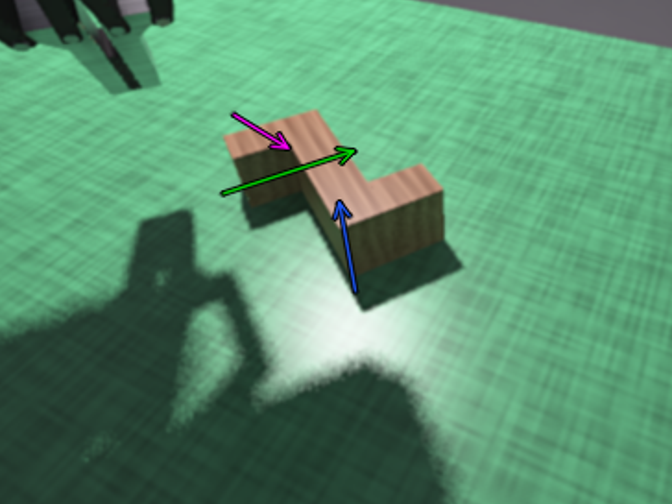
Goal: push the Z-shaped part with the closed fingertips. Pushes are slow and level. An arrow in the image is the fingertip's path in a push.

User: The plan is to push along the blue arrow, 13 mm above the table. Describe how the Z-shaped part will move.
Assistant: It slides along with almost no turn.

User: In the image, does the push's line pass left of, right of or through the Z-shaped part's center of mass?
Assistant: Through it

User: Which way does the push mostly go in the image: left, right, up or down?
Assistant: up

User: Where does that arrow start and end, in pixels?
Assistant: From [355, 291] to [339, 202]
